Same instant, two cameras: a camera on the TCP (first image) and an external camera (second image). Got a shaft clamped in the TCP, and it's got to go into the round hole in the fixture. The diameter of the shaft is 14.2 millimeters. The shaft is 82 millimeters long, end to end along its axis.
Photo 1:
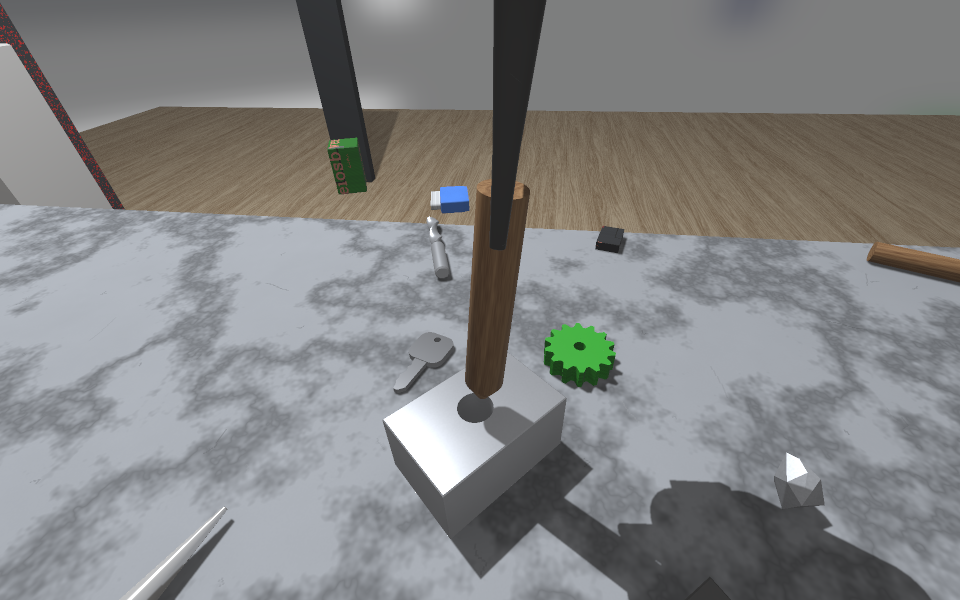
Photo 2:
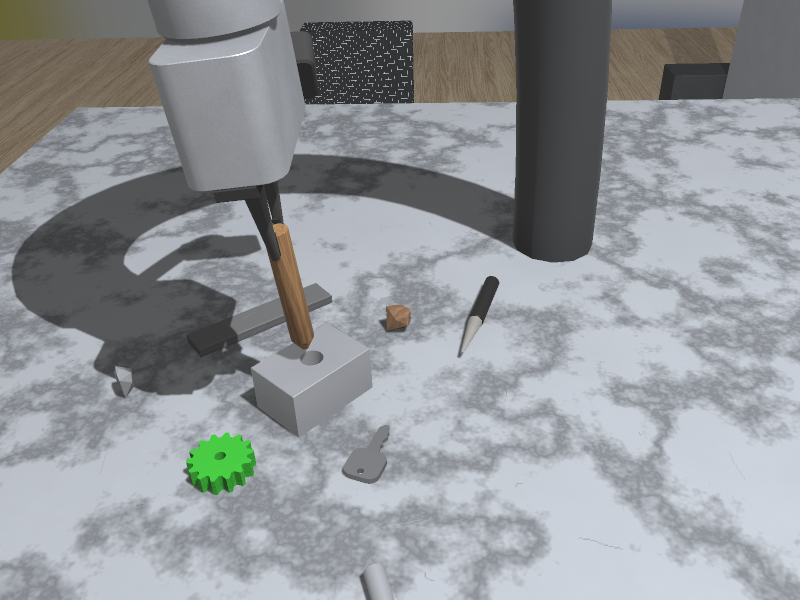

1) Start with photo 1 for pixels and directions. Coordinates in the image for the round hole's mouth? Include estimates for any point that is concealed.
(475, 407)
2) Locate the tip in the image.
(482, 394)
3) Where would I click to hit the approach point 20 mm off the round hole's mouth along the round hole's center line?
(473, 372)
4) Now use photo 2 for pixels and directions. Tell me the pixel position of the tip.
(305, 347)
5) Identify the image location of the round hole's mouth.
(311, 357)
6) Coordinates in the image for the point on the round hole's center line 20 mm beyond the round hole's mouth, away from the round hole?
(308, 331)
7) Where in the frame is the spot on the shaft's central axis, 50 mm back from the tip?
(287, 279)
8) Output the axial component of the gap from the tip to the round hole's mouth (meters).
0.0080 m
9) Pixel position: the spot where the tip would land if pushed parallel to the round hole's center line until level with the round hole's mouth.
(306, 357)
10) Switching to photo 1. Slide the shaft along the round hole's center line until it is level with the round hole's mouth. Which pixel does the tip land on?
(483, 408)
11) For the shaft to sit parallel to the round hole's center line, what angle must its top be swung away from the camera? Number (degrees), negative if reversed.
-1
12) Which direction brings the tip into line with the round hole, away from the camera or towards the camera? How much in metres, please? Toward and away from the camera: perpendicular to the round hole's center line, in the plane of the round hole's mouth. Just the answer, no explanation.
away, 0.0006 m
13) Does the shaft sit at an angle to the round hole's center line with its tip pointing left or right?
left
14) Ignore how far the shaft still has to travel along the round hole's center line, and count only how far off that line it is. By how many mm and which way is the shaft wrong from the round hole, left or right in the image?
3.0 mm right
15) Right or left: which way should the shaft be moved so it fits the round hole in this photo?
left
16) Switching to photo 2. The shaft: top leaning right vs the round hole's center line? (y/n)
no
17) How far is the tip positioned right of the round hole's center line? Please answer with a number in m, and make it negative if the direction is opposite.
-0.0030
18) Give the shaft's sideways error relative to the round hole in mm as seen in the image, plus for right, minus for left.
-3.0 mm
